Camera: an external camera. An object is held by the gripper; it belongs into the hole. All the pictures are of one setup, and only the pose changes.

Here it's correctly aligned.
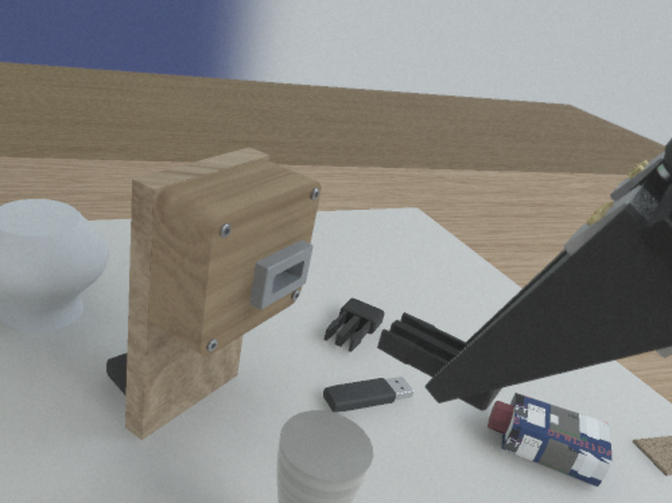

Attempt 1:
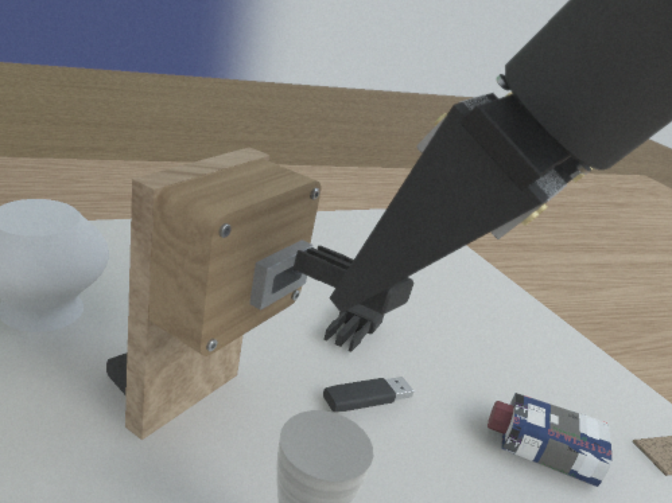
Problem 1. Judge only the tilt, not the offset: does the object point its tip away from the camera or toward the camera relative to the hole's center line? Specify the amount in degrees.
0°
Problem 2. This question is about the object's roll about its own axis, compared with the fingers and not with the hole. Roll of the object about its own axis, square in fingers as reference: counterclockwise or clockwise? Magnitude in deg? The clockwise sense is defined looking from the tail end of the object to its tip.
Clockwise, 11°
